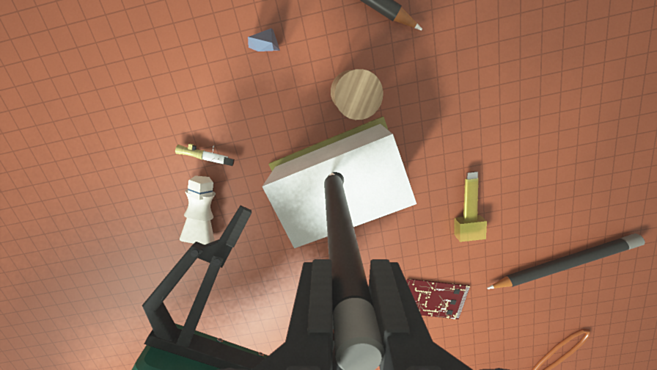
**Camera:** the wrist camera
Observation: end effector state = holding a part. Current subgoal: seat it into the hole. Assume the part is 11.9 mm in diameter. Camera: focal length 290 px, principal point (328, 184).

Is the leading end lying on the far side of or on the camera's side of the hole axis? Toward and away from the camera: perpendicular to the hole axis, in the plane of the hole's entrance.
Camera's side
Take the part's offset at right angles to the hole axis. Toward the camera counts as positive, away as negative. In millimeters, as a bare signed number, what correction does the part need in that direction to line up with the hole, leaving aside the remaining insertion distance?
-5.7
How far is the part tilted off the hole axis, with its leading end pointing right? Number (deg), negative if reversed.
-3
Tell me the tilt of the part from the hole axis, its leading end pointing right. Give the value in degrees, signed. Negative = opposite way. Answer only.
-3
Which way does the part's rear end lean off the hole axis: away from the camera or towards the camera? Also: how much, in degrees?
0°
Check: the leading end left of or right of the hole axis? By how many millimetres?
Left, 2.8 mm
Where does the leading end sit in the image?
(331, 173)
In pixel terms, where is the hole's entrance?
(335, 180)
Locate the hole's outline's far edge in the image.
(335, 188)
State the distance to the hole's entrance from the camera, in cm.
21.2 cm
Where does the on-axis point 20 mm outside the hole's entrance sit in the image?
(336, 189)
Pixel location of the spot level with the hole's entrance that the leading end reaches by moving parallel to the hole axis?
(331, 173)
